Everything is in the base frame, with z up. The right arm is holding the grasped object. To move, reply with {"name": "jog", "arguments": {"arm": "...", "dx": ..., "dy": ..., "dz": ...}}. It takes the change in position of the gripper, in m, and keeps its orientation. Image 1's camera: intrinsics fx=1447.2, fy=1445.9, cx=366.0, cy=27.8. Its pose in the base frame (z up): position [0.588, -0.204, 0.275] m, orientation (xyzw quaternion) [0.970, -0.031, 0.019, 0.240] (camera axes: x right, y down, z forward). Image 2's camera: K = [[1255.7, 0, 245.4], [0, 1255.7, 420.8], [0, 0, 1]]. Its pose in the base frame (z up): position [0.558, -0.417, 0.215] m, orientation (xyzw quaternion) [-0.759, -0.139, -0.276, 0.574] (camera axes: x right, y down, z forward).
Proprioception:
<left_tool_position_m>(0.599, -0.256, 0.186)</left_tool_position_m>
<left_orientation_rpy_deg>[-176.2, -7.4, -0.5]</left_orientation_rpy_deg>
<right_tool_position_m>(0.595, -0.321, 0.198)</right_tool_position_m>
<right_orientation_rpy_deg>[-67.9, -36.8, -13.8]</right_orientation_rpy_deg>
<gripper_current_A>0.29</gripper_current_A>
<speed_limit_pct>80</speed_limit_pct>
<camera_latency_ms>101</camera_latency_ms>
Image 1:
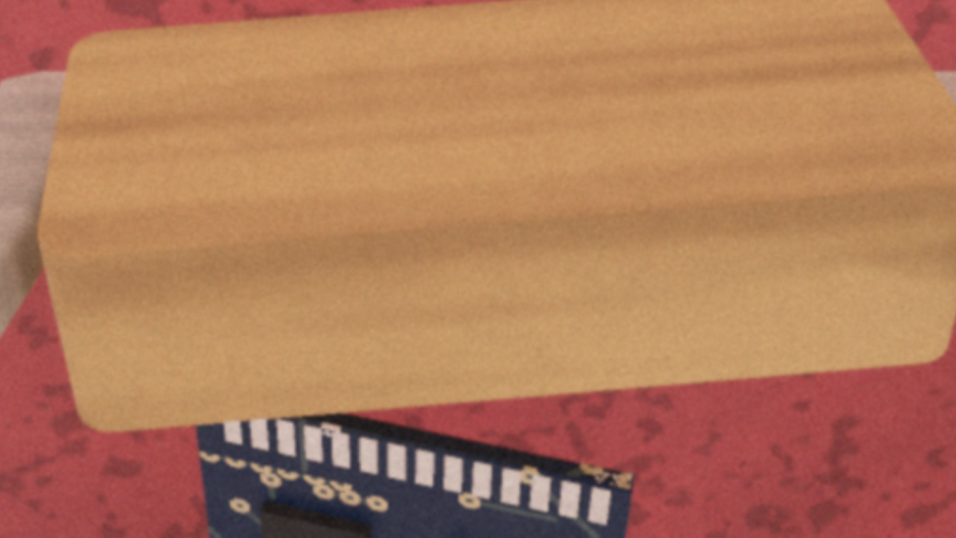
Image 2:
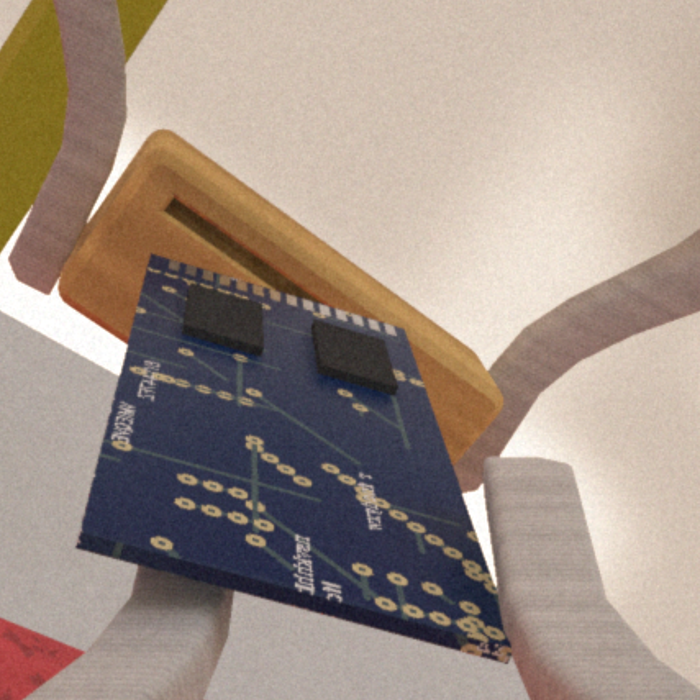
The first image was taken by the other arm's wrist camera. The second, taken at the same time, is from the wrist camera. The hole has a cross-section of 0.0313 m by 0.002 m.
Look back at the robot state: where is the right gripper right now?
(0.595, -0.321, 0.198)
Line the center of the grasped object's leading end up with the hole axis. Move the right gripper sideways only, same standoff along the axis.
{"name": "jog", "arguments": {"arm": "right", "dx": 0.000, "dy": 0.000, "dz": 0.000}}
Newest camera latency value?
101 ms
